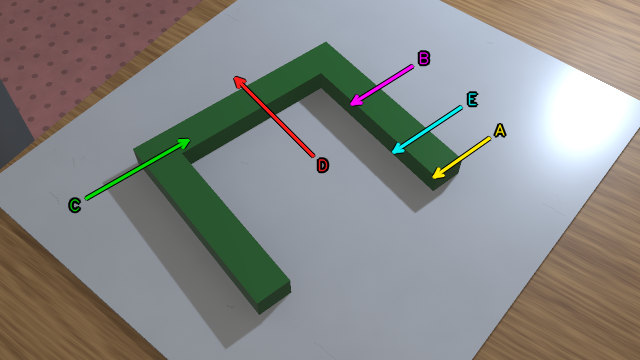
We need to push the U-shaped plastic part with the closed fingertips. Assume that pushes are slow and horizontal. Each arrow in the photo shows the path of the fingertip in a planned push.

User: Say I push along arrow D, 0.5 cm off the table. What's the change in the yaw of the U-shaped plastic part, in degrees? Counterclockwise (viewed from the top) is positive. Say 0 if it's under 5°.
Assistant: 6

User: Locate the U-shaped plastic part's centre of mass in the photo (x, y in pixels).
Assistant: (281, 145)
